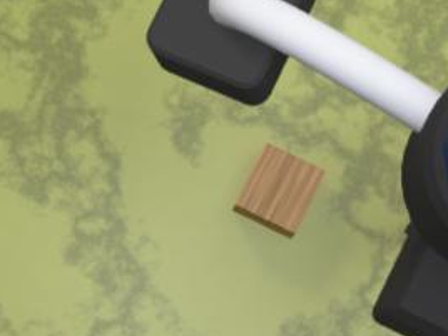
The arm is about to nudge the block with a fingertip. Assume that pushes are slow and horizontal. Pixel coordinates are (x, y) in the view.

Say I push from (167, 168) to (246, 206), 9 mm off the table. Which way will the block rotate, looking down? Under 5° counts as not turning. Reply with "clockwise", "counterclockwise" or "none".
counterclockwise
